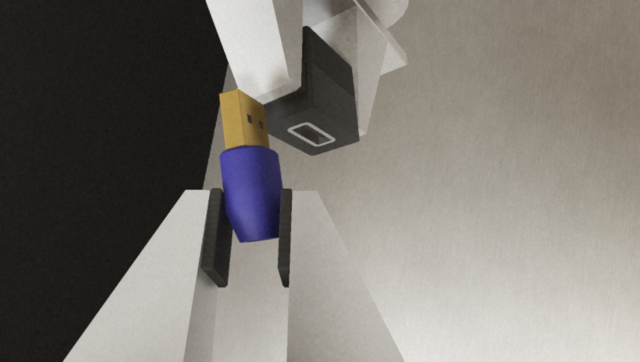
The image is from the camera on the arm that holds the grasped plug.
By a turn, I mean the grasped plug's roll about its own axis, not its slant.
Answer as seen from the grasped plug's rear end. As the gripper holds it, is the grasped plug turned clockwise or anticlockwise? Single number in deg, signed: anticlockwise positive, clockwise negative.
19
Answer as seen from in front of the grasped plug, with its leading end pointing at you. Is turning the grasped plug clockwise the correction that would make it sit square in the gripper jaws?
No
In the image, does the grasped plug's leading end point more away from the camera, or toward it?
Away
